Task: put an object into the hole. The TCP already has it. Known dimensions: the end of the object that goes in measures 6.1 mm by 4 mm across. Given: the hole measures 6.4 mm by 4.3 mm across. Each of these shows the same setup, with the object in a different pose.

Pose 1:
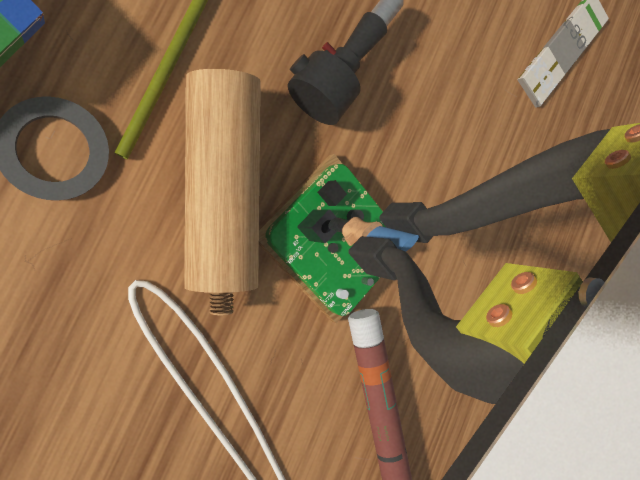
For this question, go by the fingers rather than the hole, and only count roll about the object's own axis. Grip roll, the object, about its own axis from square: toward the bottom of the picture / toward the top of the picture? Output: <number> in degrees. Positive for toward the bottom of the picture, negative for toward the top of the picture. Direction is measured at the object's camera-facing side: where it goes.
-5
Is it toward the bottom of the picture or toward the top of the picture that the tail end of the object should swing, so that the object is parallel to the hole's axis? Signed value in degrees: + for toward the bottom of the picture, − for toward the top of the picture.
-6
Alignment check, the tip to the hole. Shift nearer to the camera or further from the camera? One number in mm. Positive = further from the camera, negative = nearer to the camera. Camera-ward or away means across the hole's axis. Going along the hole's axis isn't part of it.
0
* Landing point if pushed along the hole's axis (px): (327, 222)
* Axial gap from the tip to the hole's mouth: 6 mm

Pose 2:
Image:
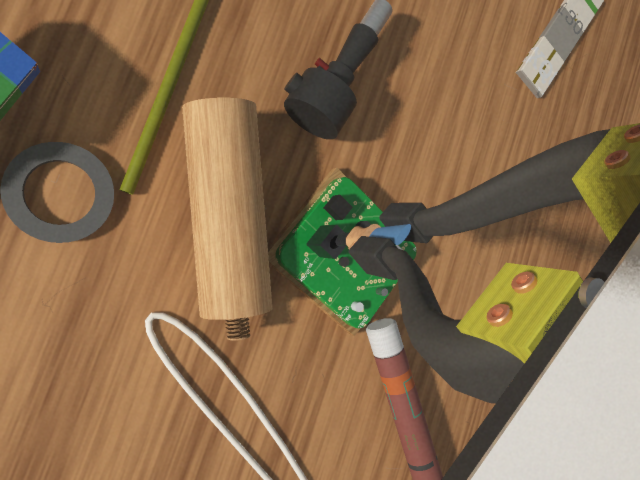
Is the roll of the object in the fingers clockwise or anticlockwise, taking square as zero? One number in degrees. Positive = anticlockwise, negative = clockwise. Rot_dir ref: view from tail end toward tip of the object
5
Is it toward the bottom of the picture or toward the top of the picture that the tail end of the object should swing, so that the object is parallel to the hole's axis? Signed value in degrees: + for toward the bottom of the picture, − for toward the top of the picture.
3
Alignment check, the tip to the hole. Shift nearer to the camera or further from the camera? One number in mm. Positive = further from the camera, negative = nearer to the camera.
0
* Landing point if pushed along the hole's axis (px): (336, 239)
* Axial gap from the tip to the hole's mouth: 4 mm

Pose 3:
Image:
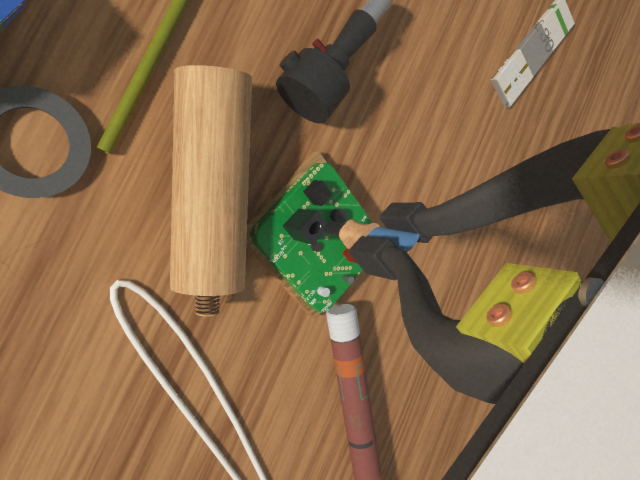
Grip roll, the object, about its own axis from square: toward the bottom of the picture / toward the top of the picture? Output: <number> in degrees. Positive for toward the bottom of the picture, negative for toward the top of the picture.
0
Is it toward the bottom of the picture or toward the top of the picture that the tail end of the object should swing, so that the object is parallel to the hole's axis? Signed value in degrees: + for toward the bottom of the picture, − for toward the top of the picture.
0
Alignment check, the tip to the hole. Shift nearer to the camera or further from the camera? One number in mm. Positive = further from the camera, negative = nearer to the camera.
0
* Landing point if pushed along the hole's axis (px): (316, 224)
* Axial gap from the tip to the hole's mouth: 9 mm

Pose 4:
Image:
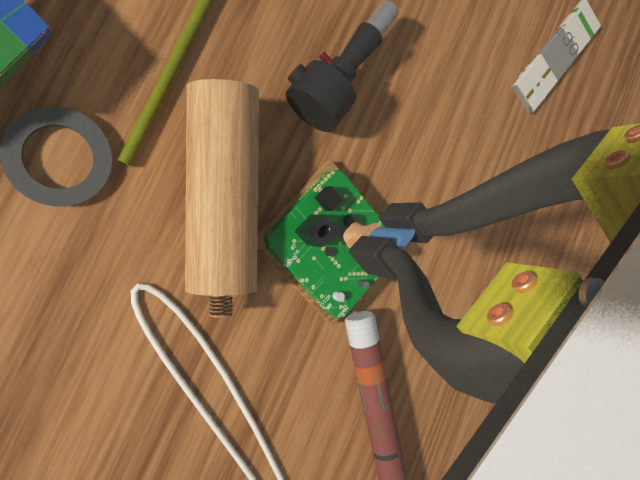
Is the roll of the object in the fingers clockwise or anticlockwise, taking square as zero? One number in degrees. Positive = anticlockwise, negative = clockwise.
0
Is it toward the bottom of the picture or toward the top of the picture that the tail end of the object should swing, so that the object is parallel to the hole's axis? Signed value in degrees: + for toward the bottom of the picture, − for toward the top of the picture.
0
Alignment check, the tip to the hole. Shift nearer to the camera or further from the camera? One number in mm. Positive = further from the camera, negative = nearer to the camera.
0
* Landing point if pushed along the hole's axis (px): (324, 231)
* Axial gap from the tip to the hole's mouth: 12 mm

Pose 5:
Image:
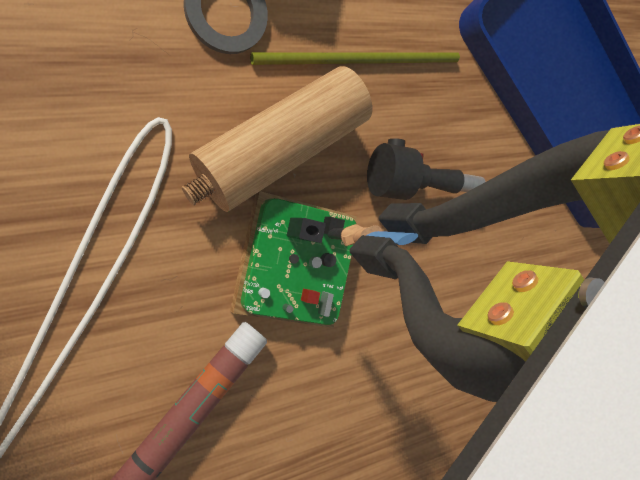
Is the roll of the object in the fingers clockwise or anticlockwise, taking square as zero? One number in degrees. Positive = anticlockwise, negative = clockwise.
-26
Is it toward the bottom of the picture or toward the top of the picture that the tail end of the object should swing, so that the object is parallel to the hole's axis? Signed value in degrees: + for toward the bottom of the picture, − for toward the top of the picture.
1
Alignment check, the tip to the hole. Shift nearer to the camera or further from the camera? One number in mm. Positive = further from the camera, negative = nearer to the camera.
1
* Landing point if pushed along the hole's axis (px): (309, 231)
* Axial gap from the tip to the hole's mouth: 24 mm

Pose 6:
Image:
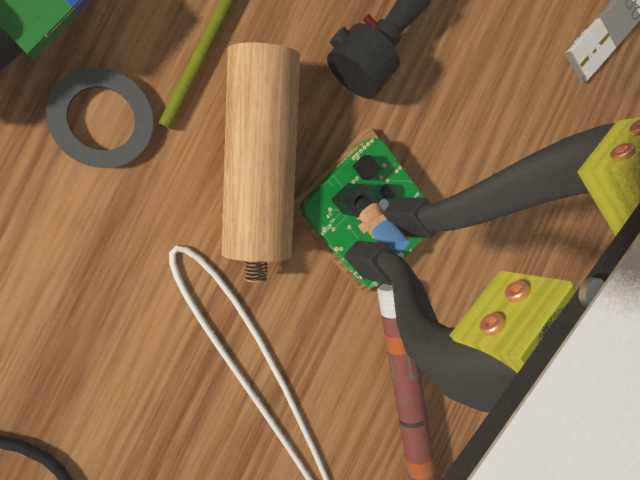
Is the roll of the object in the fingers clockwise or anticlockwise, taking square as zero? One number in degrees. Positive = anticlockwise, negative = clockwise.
1
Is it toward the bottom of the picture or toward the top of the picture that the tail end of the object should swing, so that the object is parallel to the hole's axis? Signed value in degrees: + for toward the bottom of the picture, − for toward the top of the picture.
-15
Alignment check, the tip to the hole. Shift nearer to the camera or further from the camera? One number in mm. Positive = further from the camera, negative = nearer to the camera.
3
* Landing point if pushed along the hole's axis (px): (354, 201)
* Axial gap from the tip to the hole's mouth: 7 mm

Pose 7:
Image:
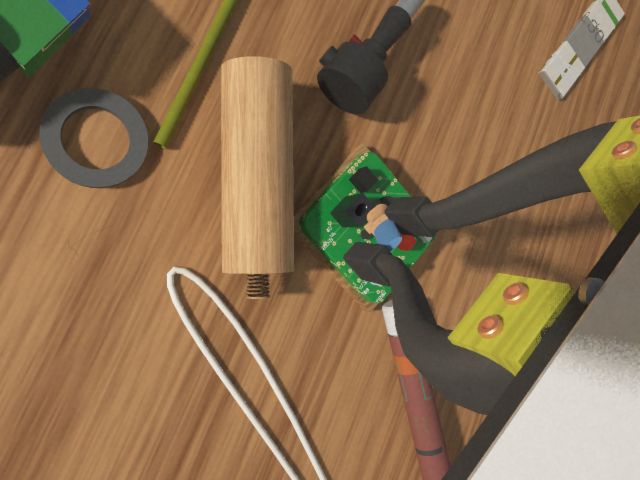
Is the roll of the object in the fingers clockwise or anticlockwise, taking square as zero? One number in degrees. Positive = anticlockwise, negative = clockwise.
0
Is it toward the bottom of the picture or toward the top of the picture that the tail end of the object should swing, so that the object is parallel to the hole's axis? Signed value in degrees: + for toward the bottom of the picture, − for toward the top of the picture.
-16
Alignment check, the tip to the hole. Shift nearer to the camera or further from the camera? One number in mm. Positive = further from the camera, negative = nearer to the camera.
-3
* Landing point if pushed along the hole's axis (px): (367, 206)
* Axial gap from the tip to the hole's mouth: 6 mm

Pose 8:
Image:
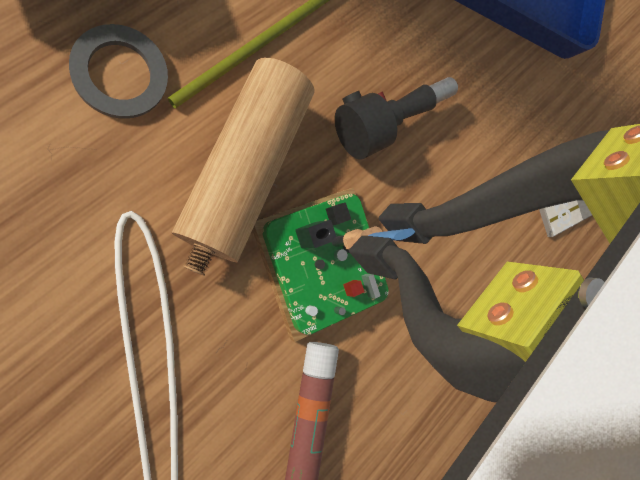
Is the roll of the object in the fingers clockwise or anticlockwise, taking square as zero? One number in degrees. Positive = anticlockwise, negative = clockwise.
-26
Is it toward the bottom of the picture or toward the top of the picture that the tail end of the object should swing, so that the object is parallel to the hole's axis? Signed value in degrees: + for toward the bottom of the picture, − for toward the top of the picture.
1
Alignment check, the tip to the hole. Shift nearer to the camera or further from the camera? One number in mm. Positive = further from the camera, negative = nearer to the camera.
-1
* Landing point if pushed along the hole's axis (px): (325, 241)
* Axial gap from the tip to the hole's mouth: 13 mm
